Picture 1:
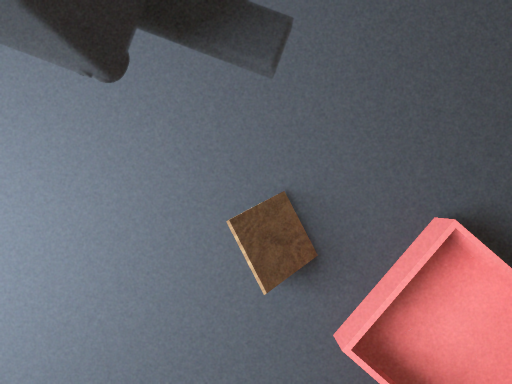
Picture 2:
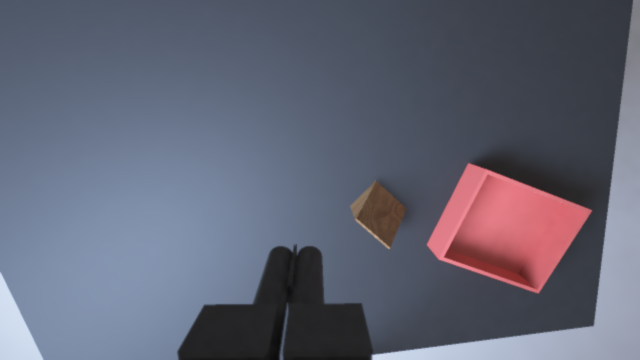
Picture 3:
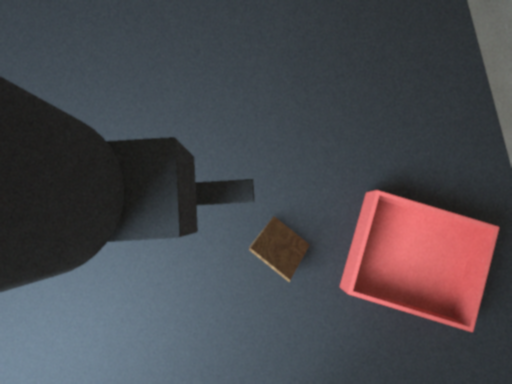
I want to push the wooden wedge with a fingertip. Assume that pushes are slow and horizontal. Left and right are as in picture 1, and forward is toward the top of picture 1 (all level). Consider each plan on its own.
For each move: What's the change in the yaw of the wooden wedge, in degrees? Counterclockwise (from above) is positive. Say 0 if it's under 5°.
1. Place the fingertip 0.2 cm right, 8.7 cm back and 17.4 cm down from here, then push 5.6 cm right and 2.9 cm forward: -47
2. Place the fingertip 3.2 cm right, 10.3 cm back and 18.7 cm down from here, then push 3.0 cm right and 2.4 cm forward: 42
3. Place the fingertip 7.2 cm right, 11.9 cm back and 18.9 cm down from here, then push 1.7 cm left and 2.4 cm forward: -29
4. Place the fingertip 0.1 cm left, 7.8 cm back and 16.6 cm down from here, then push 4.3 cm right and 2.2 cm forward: -29
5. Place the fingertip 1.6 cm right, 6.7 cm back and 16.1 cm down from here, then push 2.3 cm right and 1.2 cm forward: -25
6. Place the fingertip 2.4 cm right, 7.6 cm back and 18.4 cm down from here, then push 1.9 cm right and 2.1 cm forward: -34
